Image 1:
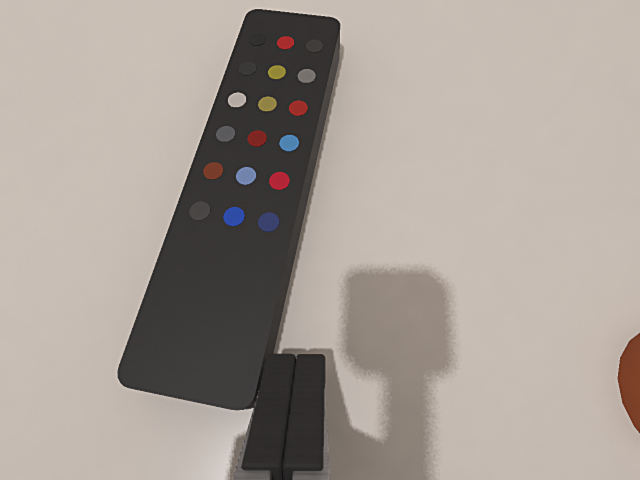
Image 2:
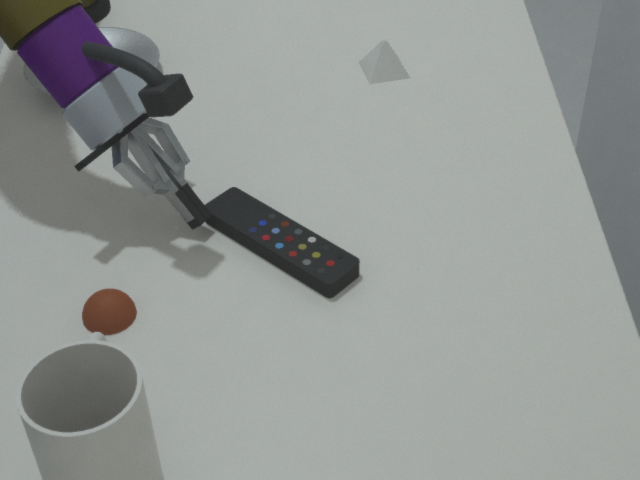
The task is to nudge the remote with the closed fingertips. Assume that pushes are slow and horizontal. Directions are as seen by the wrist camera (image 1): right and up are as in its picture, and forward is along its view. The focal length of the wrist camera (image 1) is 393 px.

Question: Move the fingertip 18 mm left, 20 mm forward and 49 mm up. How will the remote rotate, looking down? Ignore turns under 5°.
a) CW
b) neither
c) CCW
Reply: a

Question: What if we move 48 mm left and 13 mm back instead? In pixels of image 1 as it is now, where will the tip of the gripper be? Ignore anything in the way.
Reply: (113, 392)

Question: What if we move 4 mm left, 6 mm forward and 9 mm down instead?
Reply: (286, 399)

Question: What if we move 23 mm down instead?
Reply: (297, 452)
